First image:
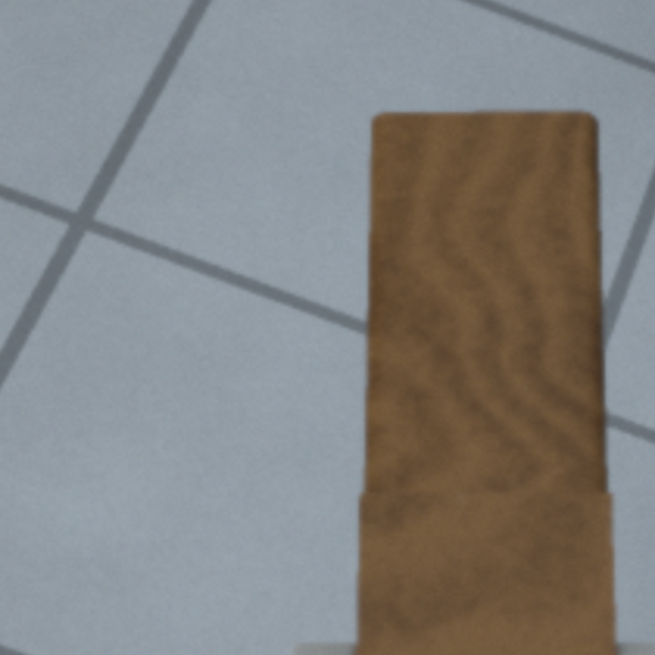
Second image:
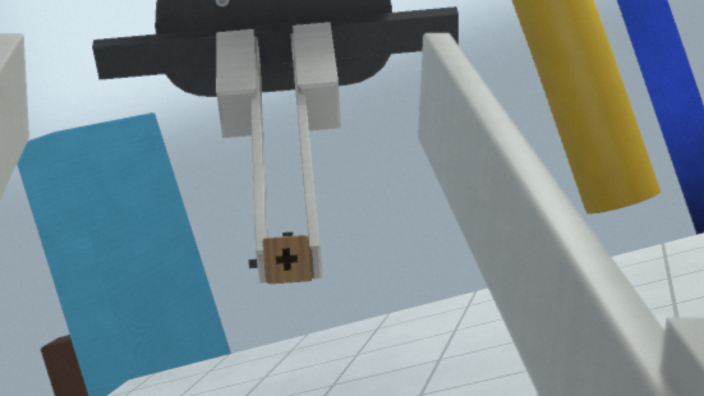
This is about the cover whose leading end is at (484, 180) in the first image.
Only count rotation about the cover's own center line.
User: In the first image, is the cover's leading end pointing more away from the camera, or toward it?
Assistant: away
